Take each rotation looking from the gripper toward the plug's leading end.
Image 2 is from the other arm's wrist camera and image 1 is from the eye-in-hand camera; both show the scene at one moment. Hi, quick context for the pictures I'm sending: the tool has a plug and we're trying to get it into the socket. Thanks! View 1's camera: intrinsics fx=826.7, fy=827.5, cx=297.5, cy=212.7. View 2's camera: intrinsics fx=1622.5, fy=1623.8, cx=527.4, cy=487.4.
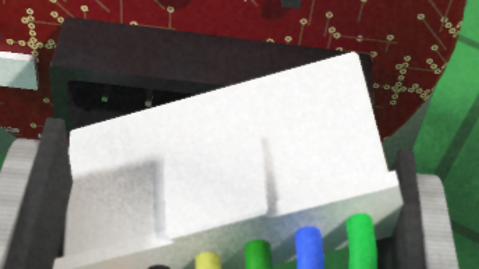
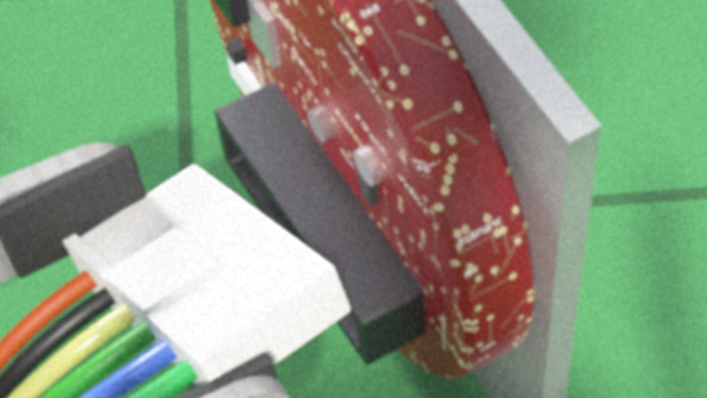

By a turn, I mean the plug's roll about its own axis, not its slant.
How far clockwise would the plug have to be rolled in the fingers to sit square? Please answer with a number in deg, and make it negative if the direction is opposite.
21.1

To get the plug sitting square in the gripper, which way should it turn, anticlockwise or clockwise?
Clockwise
